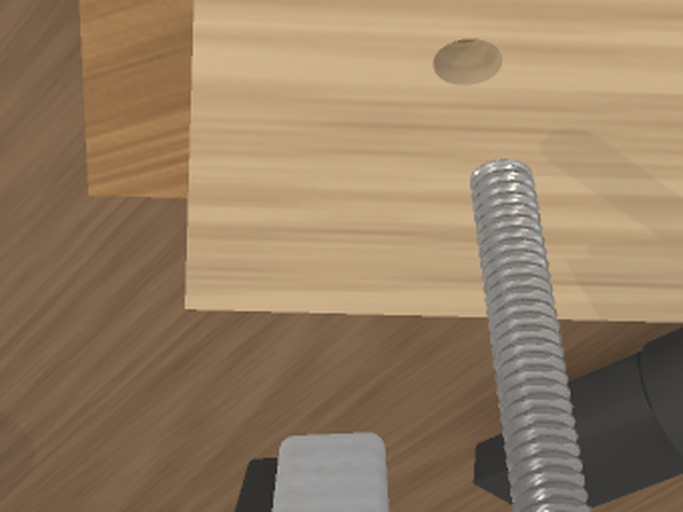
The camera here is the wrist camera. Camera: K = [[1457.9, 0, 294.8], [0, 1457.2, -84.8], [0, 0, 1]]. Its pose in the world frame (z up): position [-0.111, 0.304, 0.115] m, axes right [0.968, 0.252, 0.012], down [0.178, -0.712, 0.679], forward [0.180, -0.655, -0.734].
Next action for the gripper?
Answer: Shift the held thumb screw 0.001 m to the left and 0.004 m nearer to the camera. Then slide it straight in.

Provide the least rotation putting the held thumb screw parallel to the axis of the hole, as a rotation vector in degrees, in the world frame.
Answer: [0, 0, 0]

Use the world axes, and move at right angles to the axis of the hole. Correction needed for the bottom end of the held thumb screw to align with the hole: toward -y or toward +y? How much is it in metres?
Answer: +y, 0.003 m

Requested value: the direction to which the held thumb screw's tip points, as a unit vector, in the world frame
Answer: [-0.01, 0.00, -1.00]

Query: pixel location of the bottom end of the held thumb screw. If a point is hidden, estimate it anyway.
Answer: [501, 176]

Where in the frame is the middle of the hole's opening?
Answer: [467, 62]

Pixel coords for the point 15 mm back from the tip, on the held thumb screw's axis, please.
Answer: [527, 352]

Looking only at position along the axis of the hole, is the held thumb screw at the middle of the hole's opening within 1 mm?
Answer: No

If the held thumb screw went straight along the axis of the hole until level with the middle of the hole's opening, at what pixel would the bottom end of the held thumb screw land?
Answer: [488, 89]
